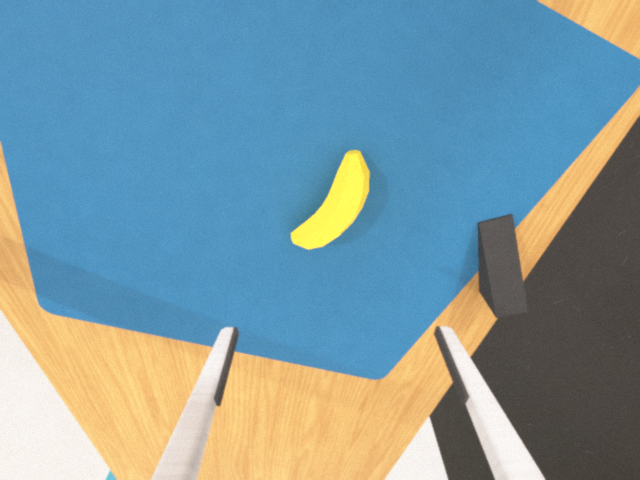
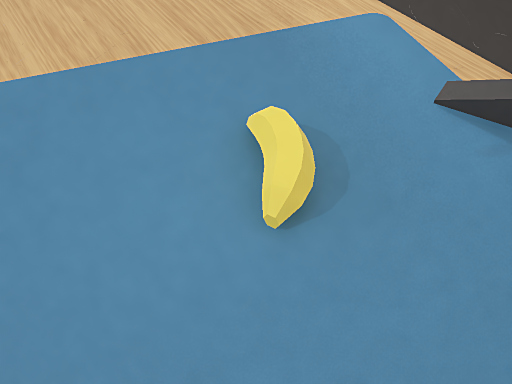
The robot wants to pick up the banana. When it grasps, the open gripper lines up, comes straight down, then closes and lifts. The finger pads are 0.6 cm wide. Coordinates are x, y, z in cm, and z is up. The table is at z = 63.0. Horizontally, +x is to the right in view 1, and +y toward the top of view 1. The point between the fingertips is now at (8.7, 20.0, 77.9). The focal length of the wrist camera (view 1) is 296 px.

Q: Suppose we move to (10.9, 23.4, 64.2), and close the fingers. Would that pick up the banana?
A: No.

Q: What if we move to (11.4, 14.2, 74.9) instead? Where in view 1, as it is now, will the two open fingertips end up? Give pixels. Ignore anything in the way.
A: (301, 349) and (440, 348)

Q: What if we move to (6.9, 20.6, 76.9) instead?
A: (204, 306) and (395, 305)

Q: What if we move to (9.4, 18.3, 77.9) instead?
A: (257, 351) and (441, 350)

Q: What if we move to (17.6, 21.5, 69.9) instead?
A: (394, 216) and (532, 216)

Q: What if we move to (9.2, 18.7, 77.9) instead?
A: (253, 346) and (439, 346)

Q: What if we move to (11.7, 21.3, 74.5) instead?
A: (304, 262) and (474, 262)

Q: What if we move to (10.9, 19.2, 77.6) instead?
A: (285, 335) and (472, 334)

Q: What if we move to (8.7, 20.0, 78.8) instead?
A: (233, 347) and (441, 346)
